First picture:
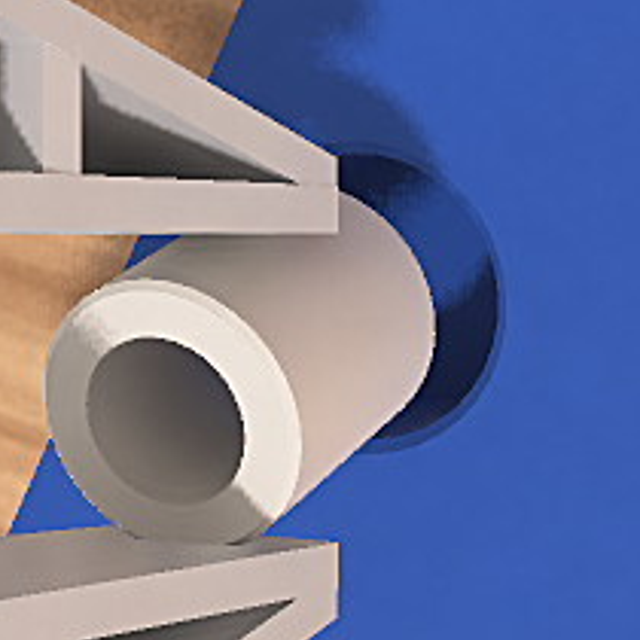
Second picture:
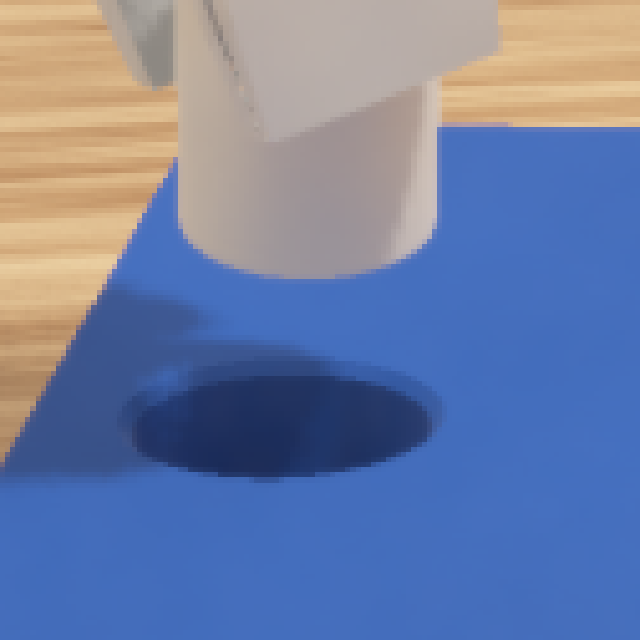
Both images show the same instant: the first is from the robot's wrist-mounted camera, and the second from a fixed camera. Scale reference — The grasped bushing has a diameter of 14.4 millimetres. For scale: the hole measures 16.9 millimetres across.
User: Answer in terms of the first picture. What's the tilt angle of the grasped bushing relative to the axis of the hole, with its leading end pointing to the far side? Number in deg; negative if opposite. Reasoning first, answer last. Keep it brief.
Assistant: Leading end at [311, 309]
10 mm back along its center line: [226, 374]
If it were straight, that would be at [228, 338]
The difference has a component of 15.1 px to the far side
At about 17.36 px/mm, that's 15.1 / 17.36 = 0.9 mm
Its back end leans asin(0.9 / 10) = 5° that way, so its leading end points to the near side
So: -5
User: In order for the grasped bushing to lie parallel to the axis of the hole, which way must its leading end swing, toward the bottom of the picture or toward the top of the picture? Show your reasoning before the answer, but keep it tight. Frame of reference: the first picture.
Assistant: Leading end at [311, 309]
10 mm back along its center line: [226, 374]
If it were straight, that would be at [228, 338]
The difference has a component of 33.1 px toward the bottom of the picture
At about 19.79 px/mm, that's 33.1 / 19.79 = 1.7 mm
Its back end leans asin(1.7 / 10) = 10° that way, so its leading end points toward the top of the picture
So: Down
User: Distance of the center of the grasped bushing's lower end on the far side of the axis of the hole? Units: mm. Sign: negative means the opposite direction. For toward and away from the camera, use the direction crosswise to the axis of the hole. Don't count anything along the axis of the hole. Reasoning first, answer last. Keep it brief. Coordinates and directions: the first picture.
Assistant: The first picture: leading end at [311, 309], hole at [357, 298]
The second picture: leading end at [307, 214], hole at [280, 416]
Let g be the gap along the axis, d the offset away from the first picture's camera, and s the offset downward in the first picture
s ≈ -0.2 mm
In the first picture it looks 2.5 mm out along the axis: 0.43 g + 0.9 d = 2.5
In the second picture it looks 11.2 mm out along the axis: 0.93 g - 0.23 d - 0.29 s = 11.2
Solving: g = 11.3 mm, d = -2.6 mm
So: -2.6
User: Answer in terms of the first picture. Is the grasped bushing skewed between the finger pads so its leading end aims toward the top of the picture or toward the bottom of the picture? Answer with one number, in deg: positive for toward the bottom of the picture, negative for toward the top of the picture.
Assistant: -18
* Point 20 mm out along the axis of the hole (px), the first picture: [199, 354]
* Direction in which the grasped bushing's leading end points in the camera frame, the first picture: [0.48, -0.31, 0.82]
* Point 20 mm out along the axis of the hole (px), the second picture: [267, 75]
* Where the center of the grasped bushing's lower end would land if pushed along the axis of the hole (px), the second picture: [314, 403]
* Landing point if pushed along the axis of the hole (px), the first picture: [394, 281]
